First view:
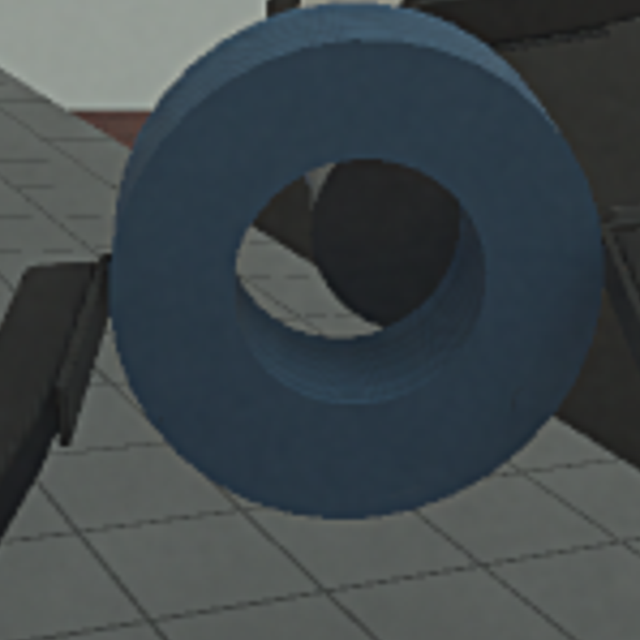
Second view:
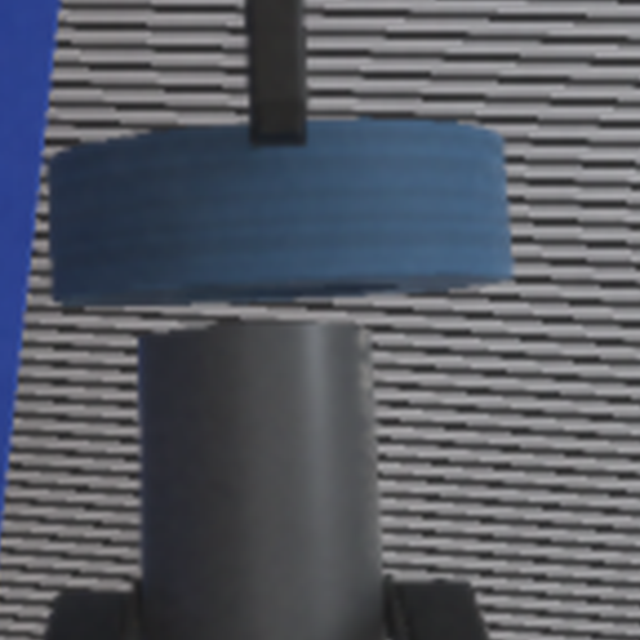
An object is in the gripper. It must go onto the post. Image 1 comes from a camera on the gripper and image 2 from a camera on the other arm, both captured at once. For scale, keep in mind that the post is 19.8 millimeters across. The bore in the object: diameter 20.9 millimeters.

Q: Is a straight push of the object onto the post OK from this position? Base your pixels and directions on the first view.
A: No. Tilt the object's tail end 5° left, pivoting on its leading end. Move the object 6 mm right and 3 mm away from the camera. Then push it straight on.
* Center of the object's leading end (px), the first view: (345, 224)
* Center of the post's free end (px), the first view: (417, 230)
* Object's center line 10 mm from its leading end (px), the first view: (357, 270)
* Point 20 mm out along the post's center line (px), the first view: (430, 323)
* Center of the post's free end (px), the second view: (254, 336)
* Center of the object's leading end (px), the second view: (282, 292)
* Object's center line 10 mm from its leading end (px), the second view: (276, 181)
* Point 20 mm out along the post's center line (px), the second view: (247, 107)
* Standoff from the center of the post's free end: 4 mm
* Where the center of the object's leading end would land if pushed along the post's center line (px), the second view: (284, 343)
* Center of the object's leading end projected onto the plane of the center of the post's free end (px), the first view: (344, 206)
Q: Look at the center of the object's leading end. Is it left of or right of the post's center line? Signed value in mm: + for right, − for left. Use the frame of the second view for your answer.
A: 3
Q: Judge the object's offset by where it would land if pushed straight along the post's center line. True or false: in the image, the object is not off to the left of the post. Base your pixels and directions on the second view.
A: True
